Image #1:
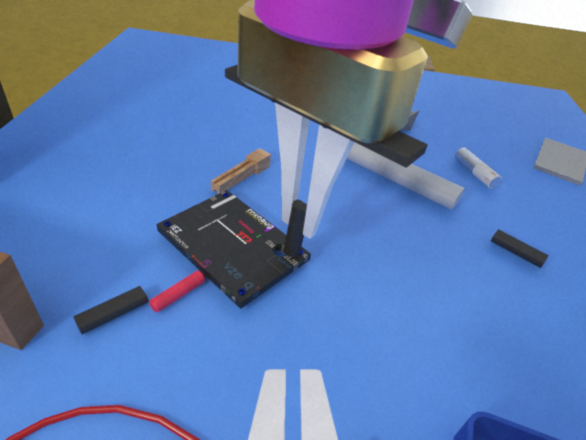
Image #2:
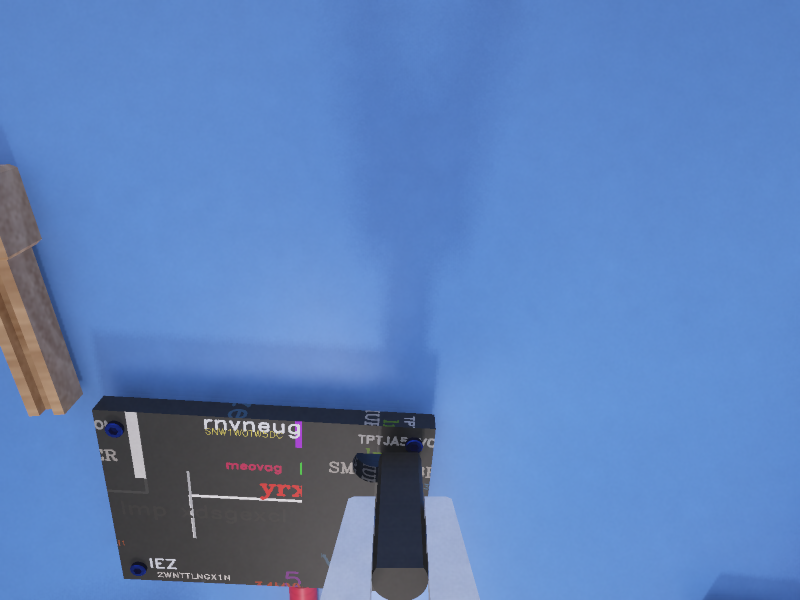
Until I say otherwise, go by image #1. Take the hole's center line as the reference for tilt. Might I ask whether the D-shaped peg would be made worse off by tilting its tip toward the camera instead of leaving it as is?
Yes

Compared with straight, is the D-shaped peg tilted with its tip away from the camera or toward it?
It's tilted with its tip toward the camera.

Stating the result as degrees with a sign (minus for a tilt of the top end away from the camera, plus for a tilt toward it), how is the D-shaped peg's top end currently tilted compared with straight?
-4°

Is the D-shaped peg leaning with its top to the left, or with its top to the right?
Top to the right

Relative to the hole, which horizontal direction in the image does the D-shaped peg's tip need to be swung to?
Right

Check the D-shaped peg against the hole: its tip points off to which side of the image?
Left

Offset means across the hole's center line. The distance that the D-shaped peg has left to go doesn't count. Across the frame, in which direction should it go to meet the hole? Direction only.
left

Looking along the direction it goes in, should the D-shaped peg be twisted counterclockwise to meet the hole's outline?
No.

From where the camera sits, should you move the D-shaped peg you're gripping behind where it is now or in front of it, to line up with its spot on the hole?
Behind
